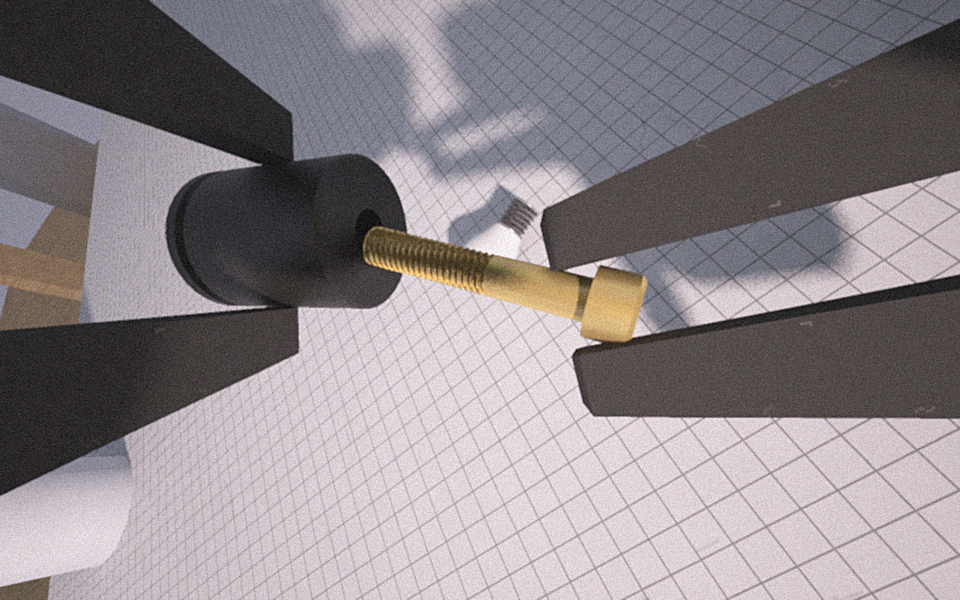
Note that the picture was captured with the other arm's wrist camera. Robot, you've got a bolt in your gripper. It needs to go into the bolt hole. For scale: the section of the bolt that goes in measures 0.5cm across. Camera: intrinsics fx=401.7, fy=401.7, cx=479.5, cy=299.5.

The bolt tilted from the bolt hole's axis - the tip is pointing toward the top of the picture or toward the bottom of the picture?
Up
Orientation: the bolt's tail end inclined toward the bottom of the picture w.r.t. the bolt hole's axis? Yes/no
Yes
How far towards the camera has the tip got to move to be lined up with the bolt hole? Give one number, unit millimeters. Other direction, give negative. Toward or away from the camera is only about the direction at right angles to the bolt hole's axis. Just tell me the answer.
-0.6
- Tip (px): [373, 245]
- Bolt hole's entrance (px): [370, 233]
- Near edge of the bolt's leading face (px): [361, 245]
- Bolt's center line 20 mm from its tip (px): [523, 283]
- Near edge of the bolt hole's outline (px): [355, 233]
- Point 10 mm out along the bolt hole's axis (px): [441, 229]
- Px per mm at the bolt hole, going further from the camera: 4.6
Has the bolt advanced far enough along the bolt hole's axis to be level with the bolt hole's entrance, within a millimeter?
Yes
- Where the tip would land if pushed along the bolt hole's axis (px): [369, 245]
